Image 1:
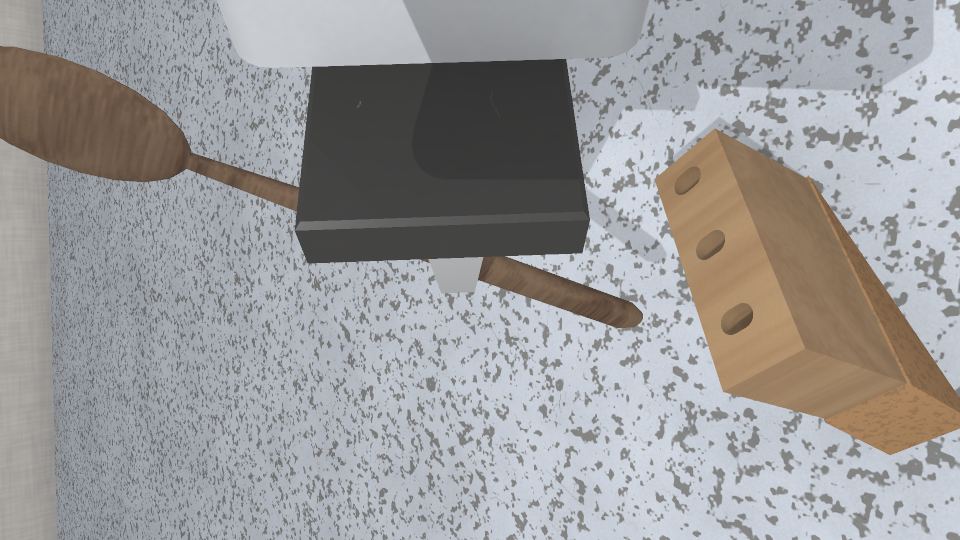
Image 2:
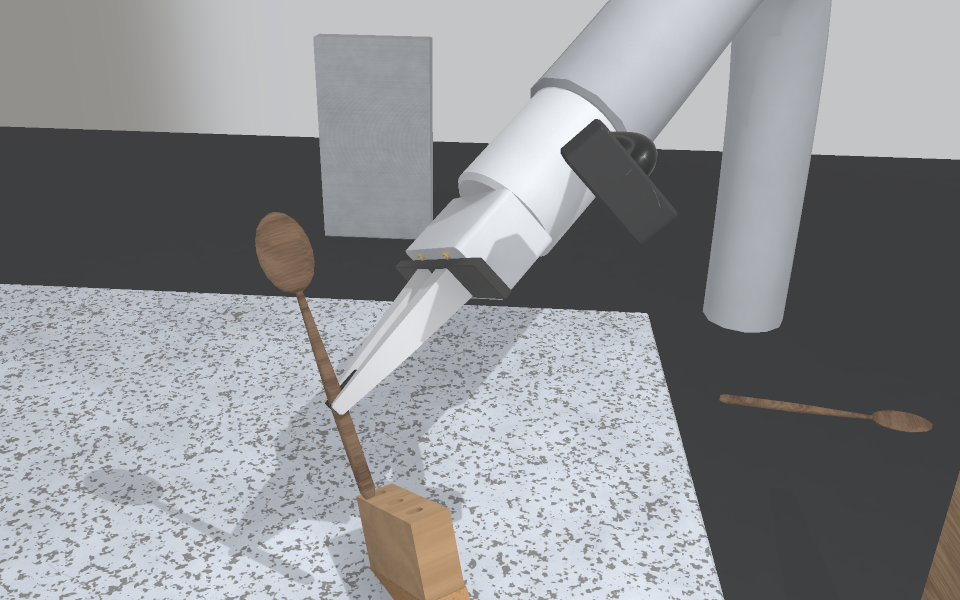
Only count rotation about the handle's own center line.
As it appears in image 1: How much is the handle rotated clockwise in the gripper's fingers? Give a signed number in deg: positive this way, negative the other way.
-4
